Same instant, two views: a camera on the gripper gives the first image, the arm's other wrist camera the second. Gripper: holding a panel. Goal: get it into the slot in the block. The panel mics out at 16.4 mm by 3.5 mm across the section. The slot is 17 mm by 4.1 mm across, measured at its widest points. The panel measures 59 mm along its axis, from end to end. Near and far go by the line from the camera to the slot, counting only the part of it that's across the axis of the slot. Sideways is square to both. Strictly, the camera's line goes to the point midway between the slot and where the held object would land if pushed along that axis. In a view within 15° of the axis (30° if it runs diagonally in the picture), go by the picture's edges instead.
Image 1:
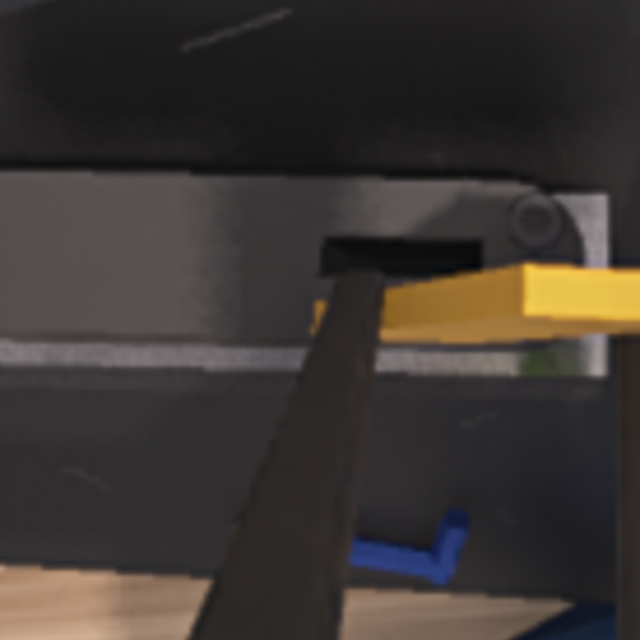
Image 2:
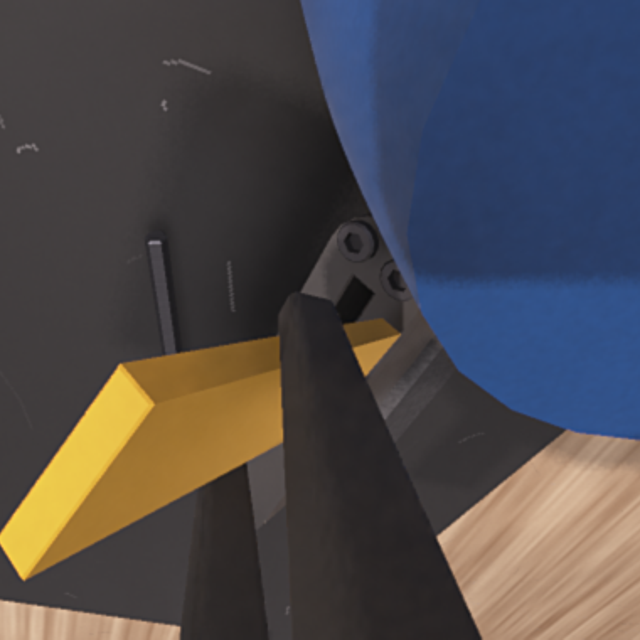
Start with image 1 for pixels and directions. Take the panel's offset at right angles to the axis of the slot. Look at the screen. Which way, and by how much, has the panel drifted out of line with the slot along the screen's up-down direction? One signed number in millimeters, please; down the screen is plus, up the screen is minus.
+7.4 mm

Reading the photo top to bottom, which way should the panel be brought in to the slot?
Toward the top

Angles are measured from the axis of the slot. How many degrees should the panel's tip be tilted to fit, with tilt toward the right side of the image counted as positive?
23°

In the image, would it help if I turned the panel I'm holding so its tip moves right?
Yes

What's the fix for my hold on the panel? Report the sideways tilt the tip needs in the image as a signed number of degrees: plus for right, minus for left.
23°
